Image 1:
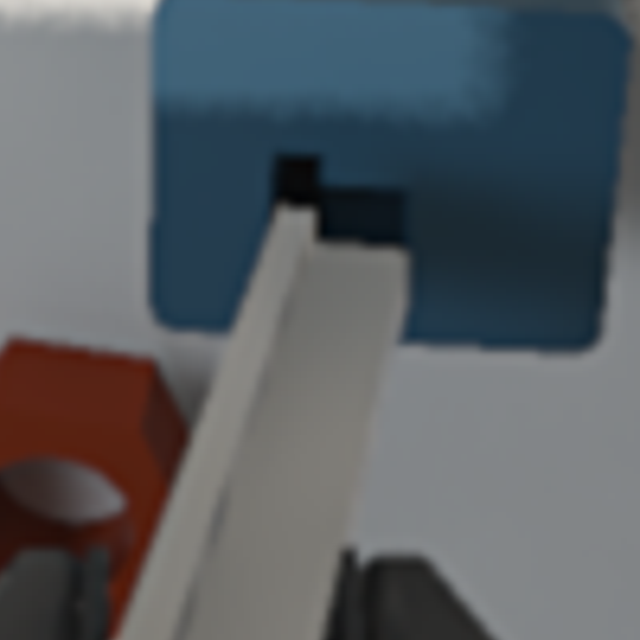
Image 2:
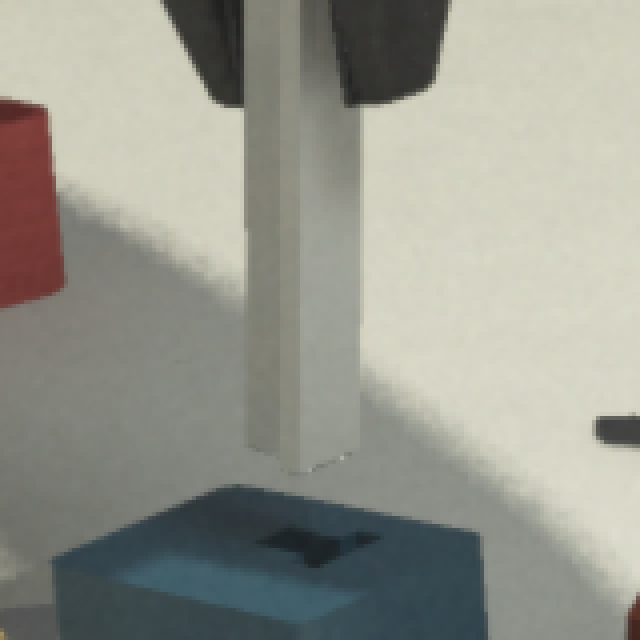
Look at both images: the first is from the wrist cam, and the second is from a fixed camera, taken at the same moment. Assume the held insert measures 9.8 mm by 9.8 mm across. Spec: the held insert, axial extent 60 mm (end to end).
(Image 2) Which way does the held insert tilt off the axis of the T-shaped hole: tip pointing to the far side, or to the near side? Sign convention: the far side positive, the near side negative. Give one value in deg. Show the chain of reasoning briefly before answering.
Tip at [294, 455]
30 mm back along its center line: [294, 183]
If it were straight, that would be at [271, 179]
The difference has a component of 4.4 px to the near side
At about 2.09 px/mm, that's 4.4 / 2.09 = 2.1 mm
Its back end leans asin(2.1 / 30) = 4° that way, so its tip points to the far side
So: 4

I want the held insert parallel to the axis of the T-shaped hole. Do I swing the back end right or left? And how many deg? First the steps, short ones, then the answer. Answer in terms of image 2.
Tip at [294, 455]
30 mm back along its center line: [294, 183]
If it were straight, that would be at [271, 179]
The difference has a component of 23.0 px right
At about 9.64 px/mm, that's 23.0 / 9.64 = 2.4 mm
Its back end leans asin(2.4 / 30) = 5° that way, so its tip points left
So: 5° left
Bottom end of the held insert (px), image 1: [343, 269]
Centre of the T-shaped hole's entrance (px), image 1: [340, 219]
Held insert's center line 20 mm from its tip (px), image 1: [303, 408]
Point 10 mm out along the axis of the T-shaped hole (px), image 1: [336, 278]
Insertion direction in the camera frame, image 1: [0.07, -0.34, 0.94]
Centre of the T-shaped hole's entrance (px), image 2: [310, 542]
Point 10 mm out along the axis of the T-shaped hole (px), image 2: [302, 453]
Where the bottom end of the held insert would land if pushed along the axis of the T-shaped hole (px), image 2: [302, 544]
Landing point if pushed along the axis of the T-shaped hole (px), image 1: [346, 211]
